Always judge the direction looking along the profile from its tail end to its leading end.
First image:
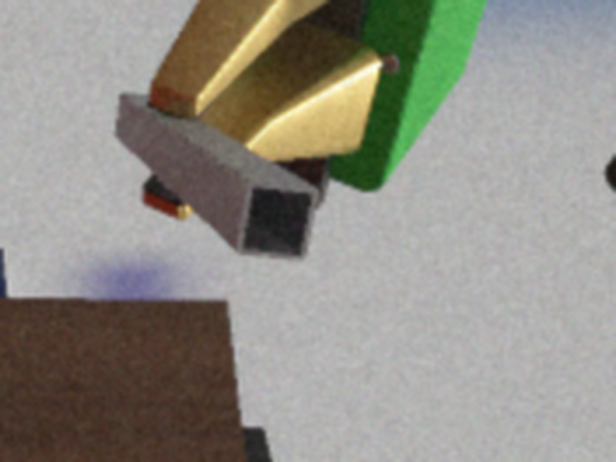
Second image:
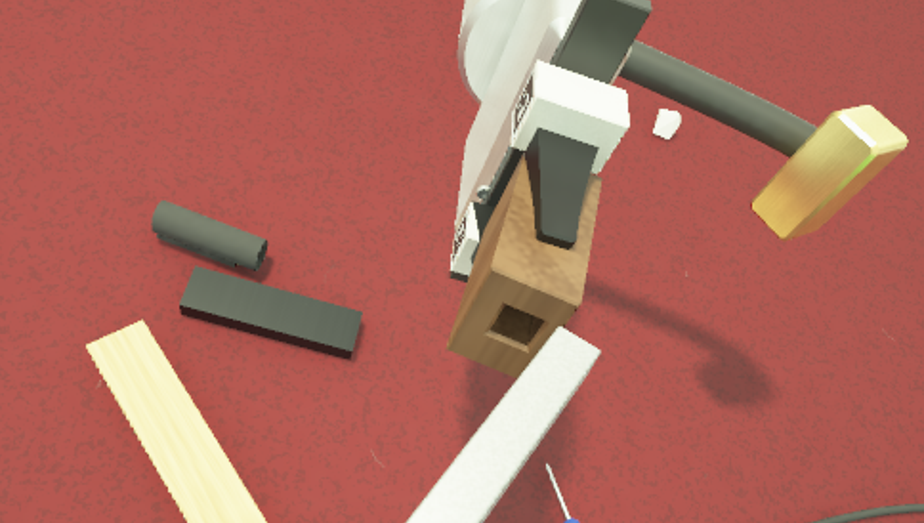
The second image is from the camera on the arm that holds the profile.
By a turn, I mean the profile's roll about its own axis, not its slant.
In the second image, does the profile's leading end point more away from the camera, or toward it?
away

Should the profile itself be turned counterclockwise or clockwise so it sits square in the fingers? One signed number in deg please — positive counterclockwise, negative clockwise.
-11

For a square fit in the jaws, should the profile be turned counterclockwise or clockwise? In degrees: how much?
clockwise, 11°

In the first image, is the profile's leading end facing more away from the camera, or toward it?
toward
